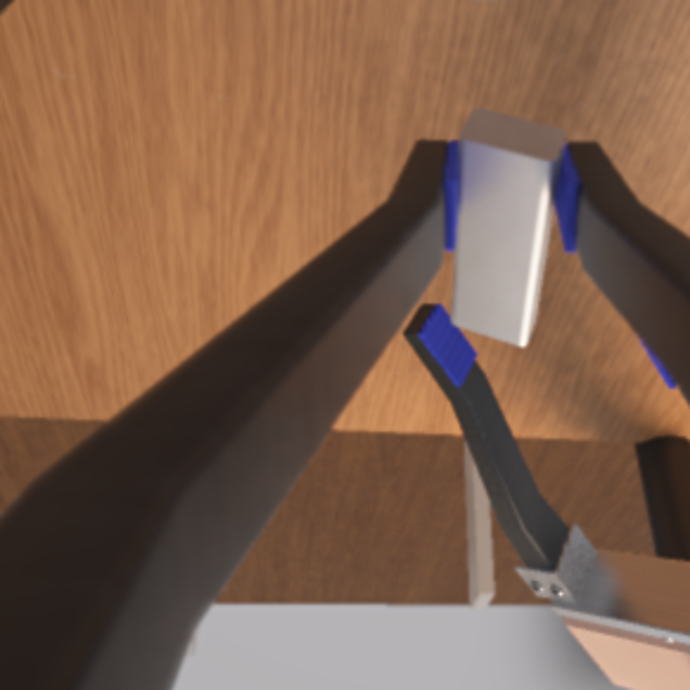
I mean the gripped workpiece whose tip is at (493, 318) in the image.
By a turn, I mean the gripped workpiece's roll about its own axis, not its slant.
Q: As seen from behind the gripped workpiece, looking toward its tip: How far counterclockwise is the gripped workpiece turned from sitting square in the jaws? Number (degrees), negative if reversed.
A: -18
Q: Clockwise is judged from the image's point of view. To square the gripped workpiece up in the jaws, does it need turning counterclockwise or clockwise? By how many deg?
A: 18° counterclockwise
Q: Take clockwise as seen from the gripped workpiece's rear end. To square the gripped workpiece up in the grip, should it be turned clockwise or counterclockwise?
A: Counterclockwise
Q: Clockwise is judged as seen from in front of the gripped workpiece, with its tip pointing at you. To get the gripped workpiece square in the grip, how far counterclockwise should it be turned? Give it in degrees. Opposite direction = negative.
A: -18
